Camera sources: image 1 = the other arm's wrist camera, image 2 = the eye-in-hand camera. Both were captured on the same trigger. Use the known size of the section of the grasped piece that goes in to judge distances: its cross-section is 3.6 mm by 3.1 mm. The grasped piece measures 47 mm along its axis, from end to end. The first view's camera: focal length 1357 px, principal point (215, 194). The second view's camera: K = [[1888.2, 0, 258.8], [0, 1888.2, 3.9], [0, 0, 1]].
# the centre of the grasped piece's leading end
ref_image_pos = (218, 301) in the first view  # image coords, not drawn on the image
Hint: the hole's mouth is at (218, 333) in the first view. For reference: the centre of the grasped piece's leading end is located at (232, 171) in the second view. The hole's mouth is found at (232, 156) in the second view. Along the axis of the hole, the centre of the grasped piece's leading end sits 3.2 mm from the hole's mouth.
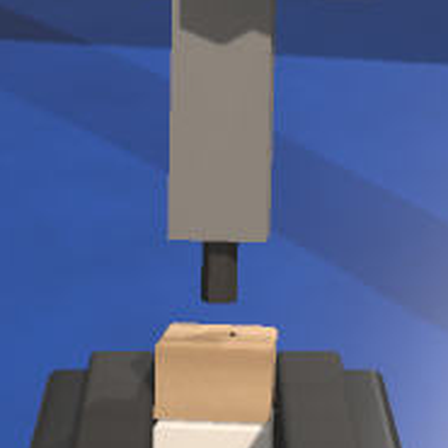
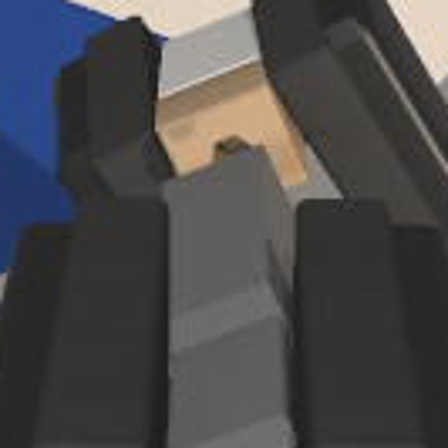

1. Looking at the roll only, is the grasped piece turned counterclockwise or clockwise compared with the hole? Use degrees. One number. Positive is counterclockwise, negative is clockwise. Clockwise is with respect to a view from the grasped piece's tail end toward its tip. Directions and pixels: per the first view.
0
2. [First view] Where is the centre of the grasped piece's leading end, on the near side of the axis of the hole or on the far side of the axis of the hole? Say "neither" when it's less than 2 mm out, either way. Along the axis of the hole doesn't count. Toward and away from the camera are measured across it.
neither
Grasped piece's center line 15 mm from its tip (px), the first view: (222, 151)
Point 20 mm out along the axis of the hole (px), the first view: (222, 134)
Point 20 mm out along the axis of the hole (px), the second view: (232, 253)
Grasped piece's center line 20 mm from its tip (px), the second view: (231, 272)
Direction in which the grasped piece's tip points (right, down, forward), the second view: [-0.01, -0.33, 0.94]
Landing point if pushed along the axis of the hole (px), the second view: (232, 156)
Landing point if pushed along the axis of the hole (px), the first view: (218, 333)
